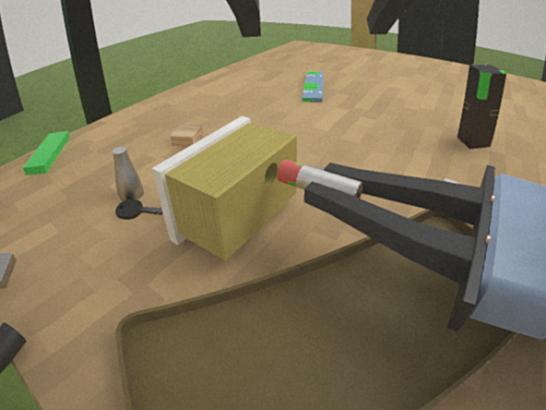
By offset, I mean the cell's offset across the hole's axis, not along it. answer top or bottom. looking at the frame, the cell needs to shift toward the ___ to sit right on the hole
bottom
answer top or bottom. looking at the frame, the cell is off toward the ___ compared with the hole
top
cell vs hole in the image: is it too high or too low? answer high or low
high
